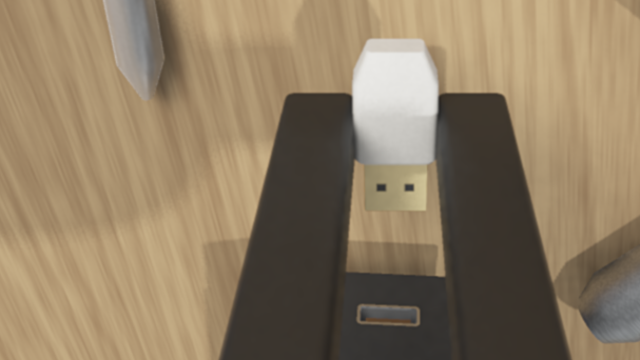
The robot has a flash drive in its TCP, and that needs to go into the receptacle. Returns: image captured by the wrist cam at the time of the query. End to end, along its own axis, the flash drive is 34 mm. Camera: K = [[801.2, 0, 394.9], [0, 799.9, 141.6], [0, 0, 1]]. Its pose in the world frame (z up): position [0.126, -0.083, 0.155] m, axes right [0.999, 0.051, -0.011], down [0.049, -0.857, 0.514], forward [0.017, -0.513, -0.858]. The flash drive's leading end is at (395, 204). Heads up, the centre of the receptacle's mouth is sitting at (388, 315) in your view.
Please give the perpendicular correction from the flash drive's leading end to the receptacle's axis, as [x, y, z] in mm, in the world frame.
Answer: [0.0, 0.0, 0.0]
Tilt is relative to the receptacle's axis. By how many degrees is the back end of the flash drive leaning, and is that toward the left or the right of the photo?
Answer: 3°, toward the left.
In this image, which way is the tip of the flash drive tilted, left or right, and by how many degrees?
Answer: Right, 3 degrees
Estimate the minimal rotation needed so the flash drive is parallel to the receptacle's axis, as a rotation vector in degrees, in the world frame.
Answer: [0, 0, -3]
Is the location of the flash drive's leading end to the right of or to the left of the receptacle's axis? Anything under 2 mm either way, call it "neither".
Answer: neither
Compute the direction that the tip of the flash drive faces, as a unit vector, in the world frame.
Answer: [0.05, -1.00, 0.00]
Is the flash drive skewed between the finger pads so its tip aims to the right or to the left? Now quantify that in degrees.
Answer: 0°
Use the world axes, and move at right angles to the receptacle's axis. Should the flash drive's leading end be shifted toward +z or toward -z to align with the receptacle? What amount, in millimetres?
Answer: 0 mm
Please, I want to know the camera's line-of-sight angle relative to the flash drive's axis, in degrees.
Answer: 54°
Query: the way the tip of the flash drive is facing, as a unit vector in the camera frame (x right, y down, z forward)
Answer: [0.00, 0.86, 0.52]
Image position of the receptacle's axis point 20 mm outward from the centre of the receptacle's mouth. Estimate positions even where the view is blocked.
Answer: (393, 241)
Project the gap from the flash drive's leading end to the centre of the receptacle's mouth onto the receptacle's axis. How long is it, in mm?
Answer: 29 mm
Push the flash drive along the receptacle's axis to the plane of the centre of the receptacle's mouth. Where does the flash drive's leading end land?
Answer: (388, 315)
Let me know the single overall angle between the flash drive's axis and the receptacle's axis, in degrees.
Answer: 3°
